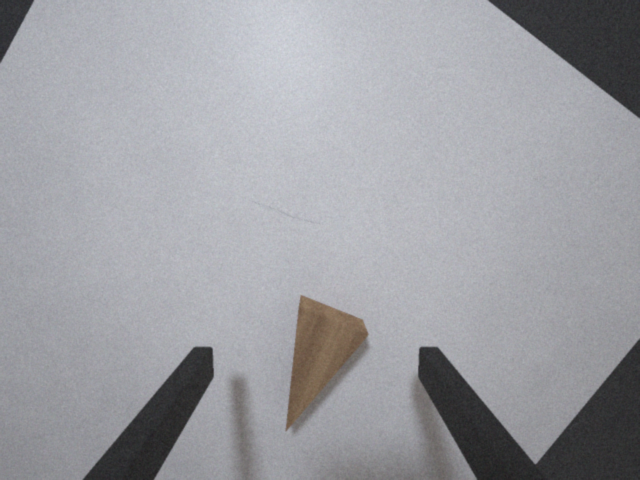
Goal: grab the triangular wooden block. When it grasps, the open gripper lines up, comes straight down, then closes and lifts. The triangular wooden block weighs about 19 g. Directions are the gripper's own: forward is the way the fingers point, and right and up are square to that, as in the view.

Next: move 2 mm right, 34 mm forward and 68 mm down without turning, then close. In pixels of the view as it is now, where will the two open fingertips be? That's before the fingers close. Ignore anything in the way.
(240, 443) and (397, 442)

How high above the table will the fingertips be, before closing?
13 mm

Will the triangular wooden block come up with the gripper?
No.

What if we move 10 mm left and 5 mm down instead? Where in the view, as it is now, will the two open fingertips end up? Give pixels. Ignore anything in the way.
(193, 371) and (395, 371)

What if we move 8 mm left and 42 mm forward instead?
(223, 325) and (381, 325)

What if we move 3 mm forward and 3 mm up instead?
(216, 352) and (415, 352)

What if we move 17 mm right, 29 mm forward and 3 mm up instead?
(263, 328) and (432, 328)

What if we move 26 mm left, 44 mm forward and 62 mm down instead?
(198, 422) and (349, 422)
